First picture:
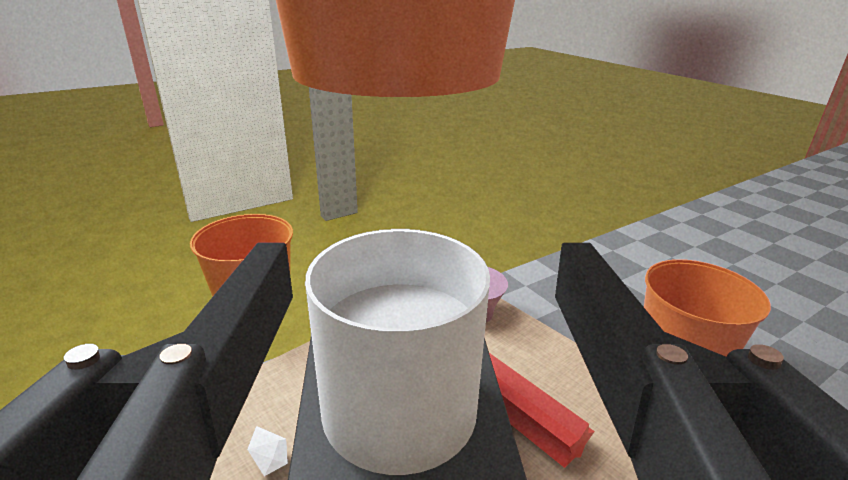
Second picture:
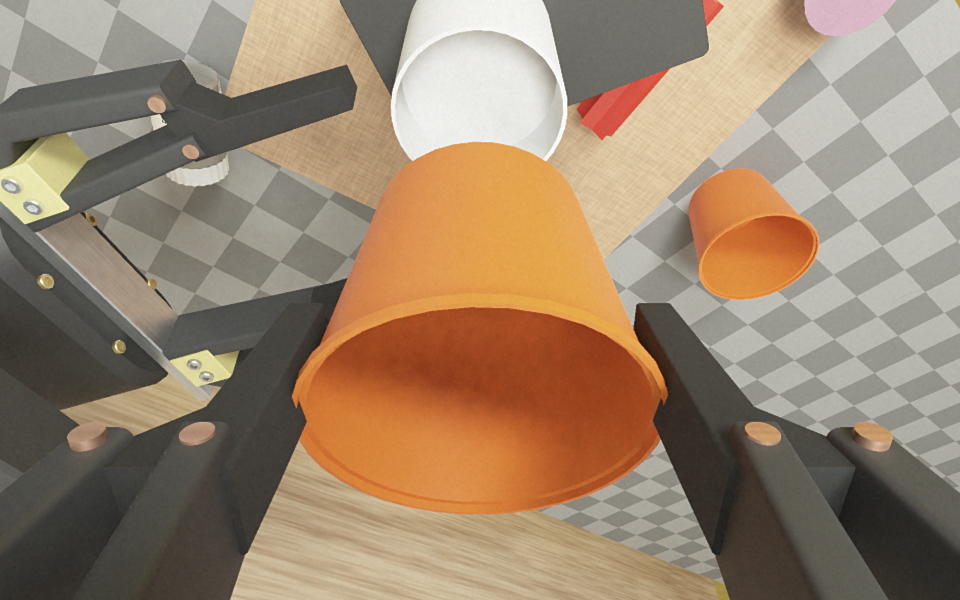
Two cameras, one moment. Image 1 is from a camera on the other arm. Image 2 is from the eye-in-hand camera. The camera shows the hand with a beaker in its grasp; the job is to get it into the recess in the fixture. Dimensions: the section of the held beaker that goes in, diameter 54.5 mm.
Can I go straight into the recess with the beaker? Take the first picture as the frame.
Yes. It's lined up and straight, so guide it straight in.
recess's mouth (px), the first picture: (398, 272)
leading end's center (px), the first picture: (397, 73)
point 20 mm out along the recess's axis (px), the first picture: (398, 218)
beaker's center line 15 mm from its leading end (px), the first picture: (396, 11)
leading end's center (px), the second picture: (479, 233)
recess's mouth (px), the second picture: (479, 116)
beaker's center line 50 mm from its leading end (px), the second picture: (479, 385)
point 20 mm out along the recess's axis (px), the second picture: (479, 147)
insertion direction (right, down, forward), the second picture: [0.00, -0.71, 0.70]
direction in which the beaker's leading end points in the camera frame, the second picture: [0.00, -0.71, 0.71]
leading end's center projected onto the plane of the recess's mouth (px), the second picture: (479, 116)
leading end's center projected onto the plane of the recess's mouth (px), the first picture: (398, 272)
